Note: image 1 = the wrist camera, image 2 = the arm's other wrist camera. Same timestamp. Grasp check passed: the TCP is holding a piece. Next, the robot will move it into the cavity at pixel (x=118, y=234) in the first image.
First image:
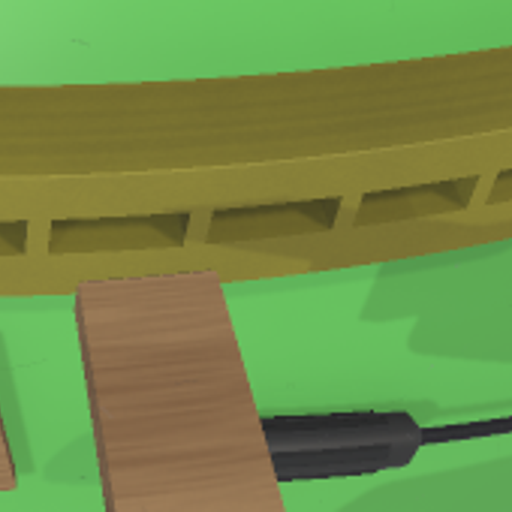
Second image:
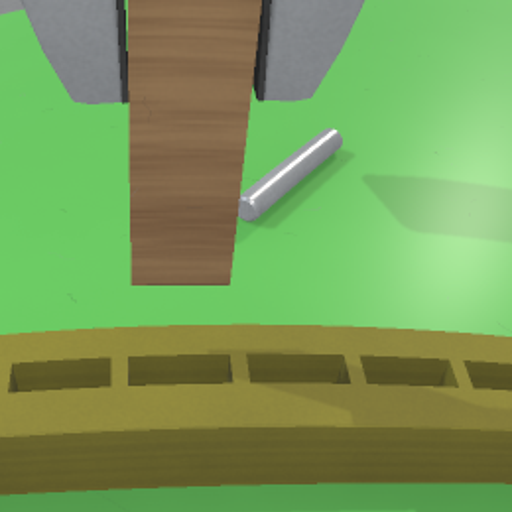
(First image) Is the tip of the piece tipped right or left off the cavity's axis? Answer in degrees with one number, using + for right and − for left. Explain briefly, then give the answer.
Tip at (144, 285)
30 mm back along its center line: (190, 495)
If it were straight, that would be at (184, 496)
The difference has a component of 6.0 px right
At about 9.97 px/mm, that's 6.0 / 9.97 = 0.6 mm
Its tail end leans asin(0.6 / 30) = 1° that way, so its tip points left
Answer: -1
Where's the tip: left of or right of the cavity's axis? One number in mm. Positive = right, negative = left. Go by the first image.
1.9
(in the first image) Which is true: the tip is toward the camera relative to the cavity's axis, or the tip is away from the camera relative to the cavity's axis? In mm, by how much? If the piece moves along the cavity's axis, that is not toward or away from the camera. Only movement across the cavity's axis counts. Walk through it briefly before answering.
The first image: tip at (144, 285), cavity at (118, 234)
The second image: tip at (180, 278), cavity at (180, 369)
Let g be the gap along the axis, d the offset away from the first image's camera, and s the offset to the right in the first image
s ≈ 1.9 mm
In the first image it looks 7.0 mm out along the axis: 0.77 g + 0.64 d - 0.01 s = 7.0
In the second image it looks 16.0 mm out along the axis: 0.69 g - 0.69 d + 0.2 s = 16.0
Solving: g = 15.3 mm, d = -7.4 mm
Answer: Toward, 7.4 mm
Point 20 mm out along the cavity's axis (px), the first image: (140, 350)
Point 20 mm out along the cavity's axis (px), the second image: (181, 285)
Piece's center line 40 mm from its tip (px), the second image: (190, 65)
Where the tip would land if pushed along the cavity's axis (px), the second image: (179, 340)
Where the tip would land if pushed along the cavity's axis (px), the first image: (126, 197)
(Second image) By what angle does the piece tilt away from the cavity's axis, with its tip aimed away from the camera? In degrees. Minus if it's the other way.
0
